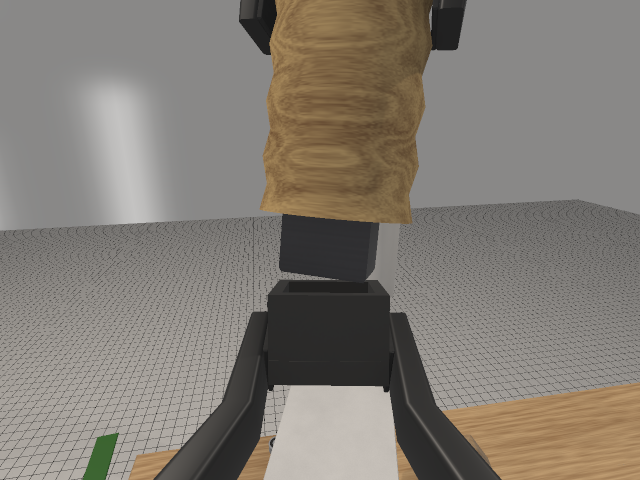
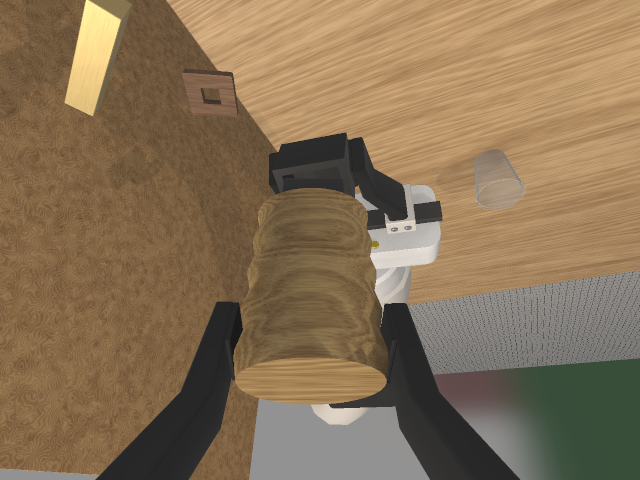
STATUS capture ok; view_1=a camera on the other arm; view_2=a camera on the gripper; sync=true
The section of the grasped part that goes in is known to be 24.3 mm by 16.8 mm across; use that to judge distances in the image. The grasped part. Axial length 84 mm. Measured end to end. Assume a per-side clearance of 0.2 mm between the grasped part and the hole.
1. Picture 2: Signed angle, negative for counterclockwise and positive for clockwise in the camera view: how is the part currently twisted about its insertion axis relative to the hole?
15°

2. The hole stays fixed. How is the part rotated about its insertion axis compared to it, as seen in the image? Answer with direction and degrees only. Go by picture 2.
clockwise 15 degrees

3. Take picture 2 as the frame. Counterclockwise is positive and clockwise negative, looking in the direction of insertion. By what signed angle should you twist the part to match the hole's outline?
+15°

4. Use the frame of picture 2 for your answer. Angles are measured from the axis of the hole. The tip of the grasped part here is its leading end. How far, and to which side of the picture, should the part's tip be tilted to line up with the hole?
6° to the right

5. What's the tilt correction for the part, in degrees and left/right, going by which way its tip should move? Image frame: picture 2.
6° right

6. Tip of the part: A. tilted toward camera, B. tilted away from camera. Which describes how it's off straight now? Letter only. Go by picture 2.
A
